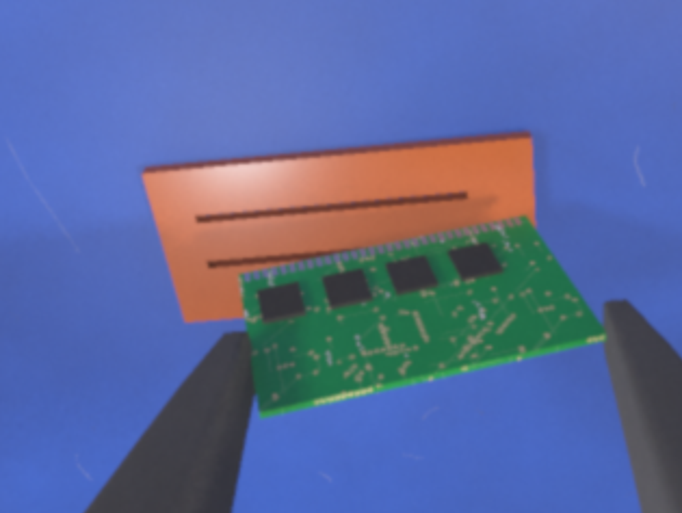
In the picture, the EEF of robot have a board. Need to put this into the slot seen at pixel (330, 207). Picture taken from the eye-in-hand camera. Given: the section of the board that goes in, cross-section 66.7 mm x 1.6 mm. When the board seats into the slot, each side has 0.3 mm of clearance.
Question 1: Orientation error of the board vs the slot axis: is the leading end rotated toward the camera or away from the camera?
away
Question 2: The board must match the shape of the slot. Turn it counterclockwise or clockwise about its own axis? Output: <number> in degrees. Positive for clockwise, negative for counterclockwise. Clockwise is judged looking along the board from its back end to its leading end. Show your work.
Across its leading end, its midline runs from [243, 275] to [520, 218]
Matched to the slot, that would run from [243, 275] to [520, 218]
So it's rolled about 0°
Answer: 0
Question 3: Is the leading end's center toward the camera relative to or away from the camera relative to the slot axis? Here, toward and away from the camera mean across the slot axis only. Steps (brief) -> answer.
Leading end at [384, 246], slot at [330, 207]
Gap along the axis ≈ 21.3 mm
Pushed straight in, it lands at [387, 202]
Its miss has a component of 12.6 px toward the camera
Scale that way ≈ 3.64 px/mm
Offset = 12.6 / 3.64 = 3.5 mm
Answer: toward
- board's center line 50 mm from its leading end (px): [438, 375]
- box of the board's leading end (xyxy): [243, 215, 520, 278]
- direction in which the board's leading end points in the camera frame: [-0.23, -0.54, 0.81]
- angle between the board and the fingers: 13°
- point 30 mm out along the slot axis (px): [319, 272]
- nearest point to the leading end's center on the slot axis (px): [323, 252]
